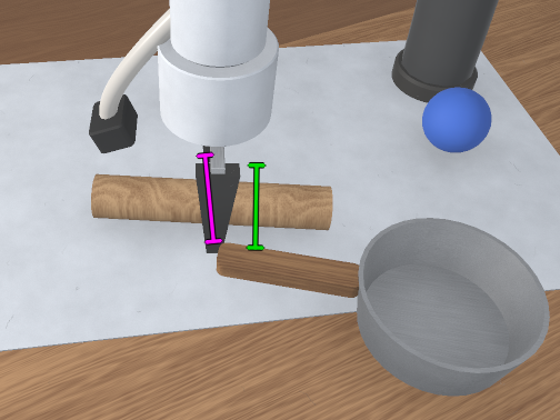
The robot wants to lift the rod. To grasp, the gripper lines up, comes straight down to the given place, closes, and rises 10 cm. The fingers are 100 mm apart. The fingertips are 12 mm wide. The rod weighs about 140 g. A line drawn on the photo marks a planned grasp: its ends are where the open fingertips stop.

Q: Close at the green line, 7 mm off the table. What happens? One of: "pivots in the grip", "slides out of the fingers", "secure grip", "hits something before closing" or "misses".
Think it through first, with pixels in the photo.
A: Open fingertips: [255, 247] and [256, 165]
Way in: clear.
The fingers overlap it by 32 mm from their tips.
Width at the pads: 38 mm
Once gripped, the pads press on it head-on.
Weight: about 140 g
Center of mass: [211, 202], 39 mm horizontally from the middle of where it's gripped
The pads can hold that.
Answer: secure grip
